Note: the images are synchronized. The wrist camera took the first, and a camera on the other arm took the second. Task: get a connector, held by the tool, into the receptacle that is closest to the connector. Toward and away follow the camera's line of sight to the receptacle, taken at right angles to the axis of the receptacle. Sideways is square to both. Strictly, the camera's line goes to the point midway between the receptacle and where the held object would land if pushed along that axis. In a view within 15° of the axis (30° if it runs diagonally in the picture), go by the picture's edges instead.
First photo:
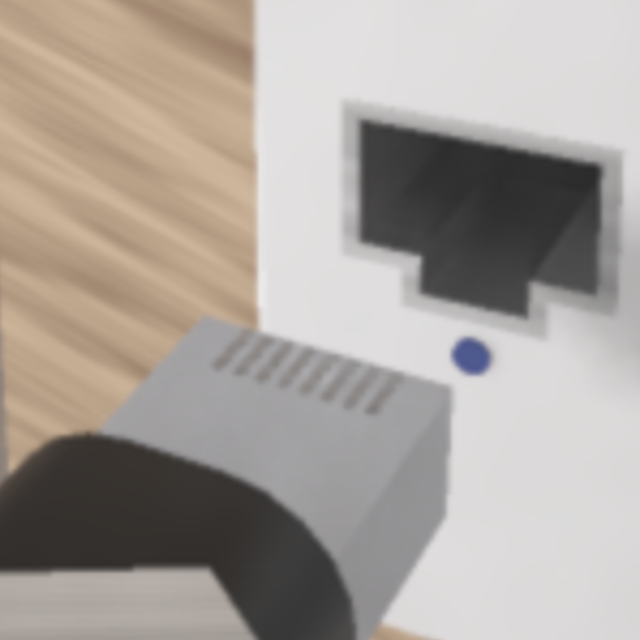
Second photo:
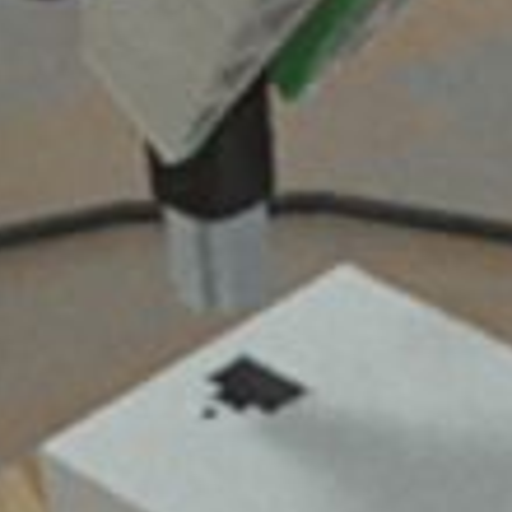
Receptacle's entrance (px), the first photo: [475, 205]
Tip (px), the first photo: [324, 410]
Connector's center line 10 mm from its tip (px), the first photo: [232, 530]
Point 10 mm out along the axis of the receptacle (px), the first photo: [406, 294]
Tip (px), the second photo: [222, 289]
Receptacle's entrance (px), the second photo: [256, 385]
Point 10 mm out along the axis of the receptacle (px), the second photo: [251, 323]
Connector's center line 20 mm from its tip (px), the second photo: [210, 156]
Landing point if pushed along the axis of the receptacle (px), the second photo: [231, 391]
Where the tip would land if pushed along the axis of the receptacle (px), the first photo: [444, 253]
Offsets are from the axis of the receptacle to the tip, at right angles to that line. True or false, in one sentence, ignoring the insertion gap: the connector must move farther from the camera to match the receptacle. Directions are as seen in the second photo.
True, it must move farther from the camera.
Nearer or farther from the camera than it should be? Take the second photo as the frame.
nearer
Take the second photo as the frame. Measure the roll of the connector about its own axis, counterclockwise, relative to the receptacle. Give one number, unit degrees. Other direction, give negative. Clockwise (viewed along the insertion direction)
-2
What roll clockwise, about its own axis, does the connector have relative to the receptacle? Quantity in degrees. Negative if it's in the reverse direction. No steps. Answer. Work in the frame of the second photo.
2
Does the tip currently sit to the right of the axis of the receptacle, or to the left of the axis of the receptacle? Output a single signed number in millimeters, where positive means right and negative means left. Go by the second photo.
-3
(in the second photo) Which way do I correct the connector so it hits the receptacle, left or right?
right
